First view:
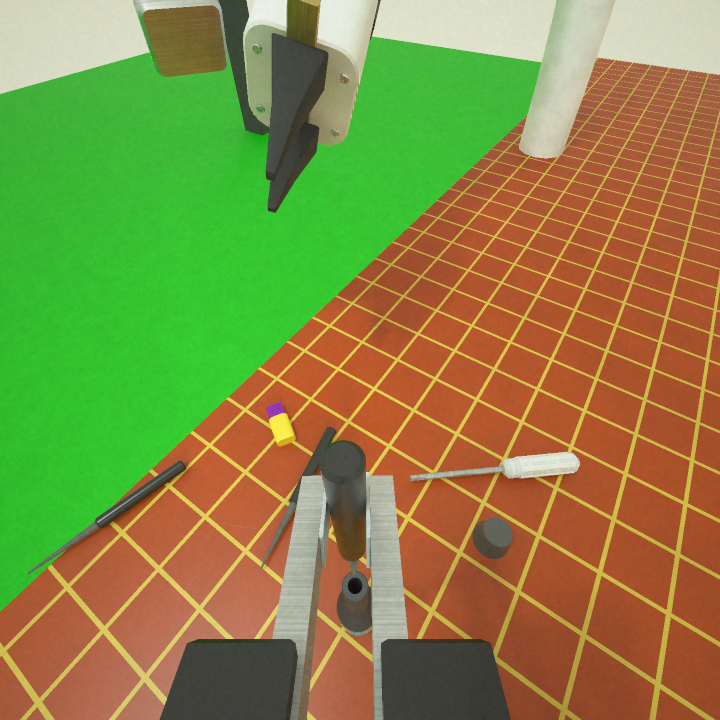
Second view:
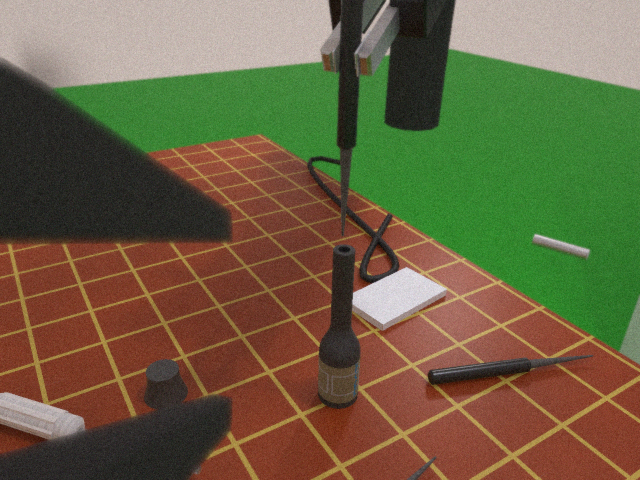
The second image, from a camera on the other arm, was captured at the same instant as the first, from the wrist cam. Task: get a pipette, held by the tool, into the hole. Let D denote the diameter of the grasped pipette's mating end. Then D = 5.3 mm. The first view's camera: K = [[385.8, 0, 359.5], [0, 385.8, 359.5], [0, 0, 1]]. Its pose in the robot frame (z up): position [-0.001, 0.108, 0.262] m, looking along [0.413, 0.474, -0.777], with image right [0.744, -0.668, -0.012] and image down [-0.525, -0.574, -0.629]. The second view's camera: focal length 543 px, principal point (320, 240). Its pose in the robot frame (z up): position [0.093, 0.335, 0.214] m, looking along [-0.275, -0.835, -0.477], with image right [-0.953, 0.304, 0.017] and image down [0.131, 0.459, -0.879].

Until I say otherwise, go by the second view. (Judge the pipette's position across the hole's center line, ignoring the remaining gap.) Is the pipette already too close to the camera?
Yes

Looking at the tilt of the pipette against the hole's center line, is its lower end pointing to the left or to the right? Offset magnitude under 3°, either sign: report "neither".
neither

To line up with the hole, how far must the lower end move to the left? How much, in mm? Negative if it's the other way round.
-1.0

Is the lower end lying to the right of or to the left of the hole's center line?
Left

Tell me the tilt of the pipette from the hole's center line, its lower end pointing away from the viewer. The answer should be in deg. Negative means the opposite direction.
0
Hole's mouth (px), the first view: (355, 585)
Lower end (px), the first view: (355, 574)
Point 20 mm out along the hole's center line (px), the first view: (353, 575)
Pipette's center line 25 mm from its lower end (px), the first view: (353, 559)
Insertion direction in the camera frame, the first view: [0.01, 0.63, 0.78]
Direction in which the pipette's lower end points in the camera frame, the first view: [0.01, 0.63, 0.78]
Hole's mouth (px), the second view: (344, 249)
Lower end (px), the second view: (342, 235)
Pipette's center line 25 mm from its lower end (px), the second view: (344, 184)
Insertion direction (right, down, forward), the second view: [-0.02, 0.88, 0.48]
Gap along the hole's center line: 8.3 mm
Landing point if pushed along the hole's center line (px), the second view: (341, 251)
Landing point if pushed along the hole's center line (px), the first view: (355, 578)
